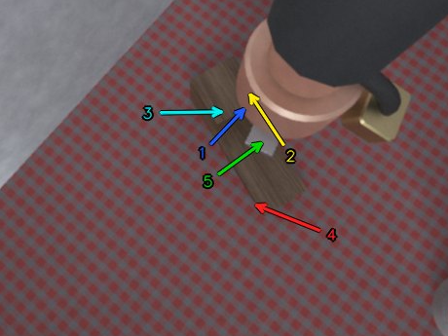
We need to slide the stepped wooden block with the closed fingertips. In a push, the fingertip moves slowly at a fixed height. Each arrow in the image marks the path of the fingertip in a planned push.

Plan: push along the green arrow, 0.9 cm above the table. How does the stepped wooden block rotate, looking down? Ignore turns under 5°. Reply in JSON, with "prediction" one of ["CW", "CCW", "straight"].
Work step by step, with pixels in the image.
The push goes from [219, 174] to [261, 143].
In the image, it goes mostly right.
The center of mass is at [235, 118].
The push's line passes below the center of mass.
Pushing right, below the center of mass, turns it counterclockwise.
Answer: {"prediction": "CCW"}
